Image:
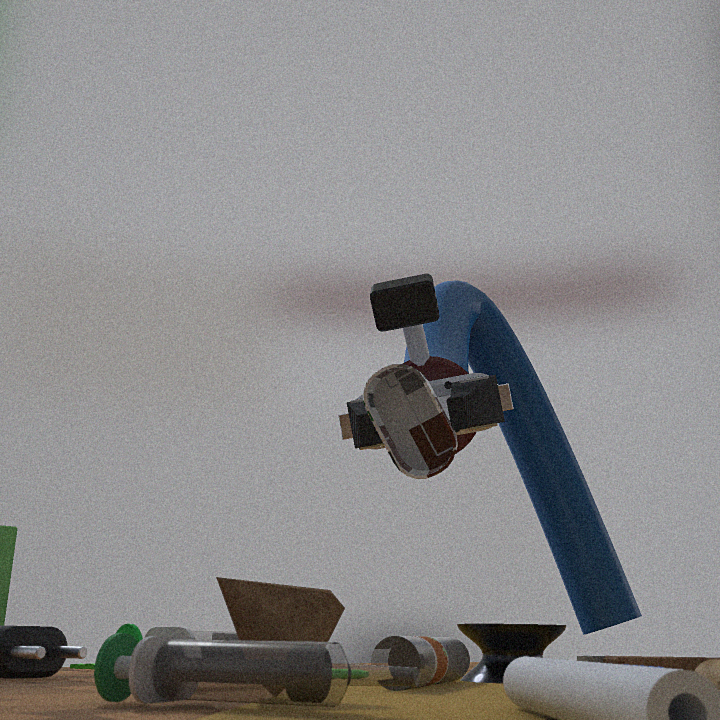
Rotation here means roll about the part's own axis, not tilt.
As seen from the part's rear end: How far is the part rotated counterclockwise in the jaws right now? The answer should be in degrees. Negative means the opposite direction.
-17
